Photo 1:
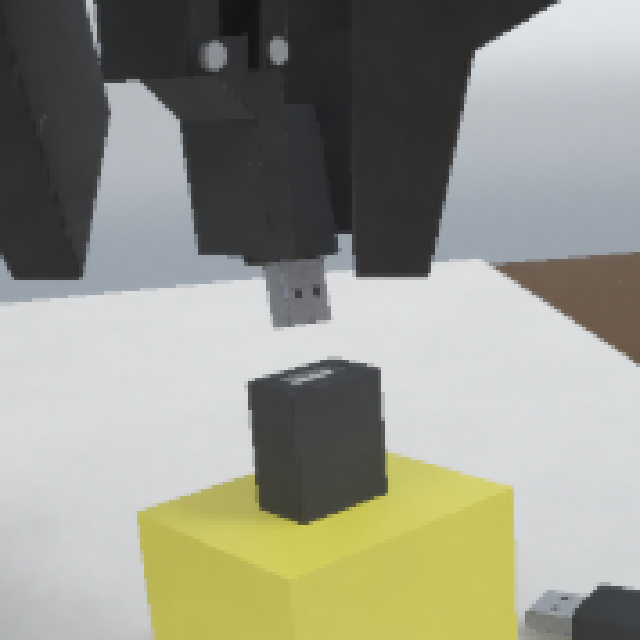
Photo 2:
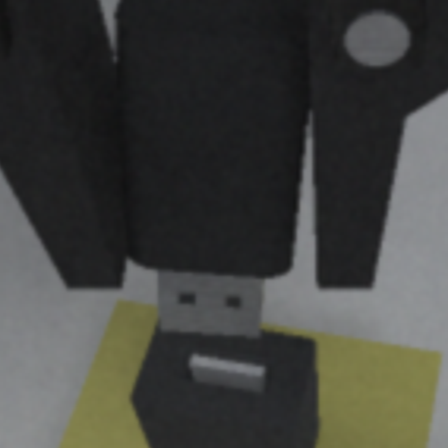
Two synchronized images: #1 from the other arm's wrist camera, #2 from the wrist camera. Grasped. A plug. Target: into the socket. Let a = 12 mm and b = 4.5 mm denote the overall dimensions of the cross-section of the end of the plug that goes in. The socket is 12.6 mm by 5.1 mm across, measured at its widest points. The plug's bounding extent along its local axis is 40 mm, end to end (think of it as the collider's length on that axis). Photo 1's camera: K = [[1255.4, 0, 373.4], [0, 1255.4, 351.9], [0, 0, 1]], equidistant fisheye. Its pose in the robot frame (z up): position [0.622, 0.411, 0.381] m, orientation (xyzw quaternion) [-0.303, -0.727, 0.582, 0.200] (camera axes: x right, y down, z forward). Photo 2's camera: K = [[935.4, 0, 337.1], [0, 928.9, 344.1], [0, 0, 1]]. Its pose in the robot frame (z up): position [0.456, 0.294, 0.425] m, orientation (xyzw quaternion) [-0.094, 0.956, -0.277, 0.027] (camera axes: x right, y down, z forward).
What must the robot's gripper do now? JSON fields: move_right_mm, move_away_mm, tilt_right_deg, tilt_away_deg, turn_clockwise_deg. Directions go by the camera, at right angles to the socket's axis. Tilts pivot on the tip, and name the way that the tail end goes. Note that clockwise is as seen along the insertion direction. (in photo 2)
{"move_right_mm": 0.5, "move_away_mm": -1.2, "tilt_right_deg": -9, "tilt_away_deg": -10, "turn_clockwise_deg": 11}
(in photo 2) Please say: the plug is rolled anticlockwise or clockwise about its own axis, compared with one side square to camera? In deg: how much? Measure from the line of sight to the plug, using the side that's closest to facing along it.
clockwise, 4°
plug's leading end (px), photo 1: (303, 324)
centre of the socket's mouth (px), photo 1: (313, 373)
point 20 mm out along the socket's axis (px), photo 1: (305, 267)
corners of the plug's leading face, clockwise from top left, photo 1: (272, 329), (290, 326), (333, 320), (314, 323)
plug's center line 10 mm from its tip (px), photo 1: (294, 270)
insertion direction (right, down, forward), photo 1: [0.06, 0.97, 0.24]
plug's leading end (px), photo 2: (211, 321)
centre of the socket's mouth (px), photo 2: (224, 368)
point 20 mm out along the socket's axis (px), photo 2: (206, 276)
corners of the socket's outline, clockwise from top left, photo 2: (183, 344), (276, 359), (267, 393), (171, 376)
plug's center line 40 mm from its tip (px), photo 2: (219, 9)
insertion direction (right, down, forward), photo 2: [0.00, 0.53, 0.85]
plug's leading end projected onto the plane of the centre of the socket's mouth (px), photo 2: (219, 361)
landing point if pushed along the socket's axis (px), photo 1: (306, 374)
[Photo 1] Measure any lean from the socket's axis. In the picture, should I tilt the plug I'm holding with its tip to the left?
Yes
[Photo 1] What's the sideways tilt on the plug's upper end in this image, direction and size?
Left, 5°
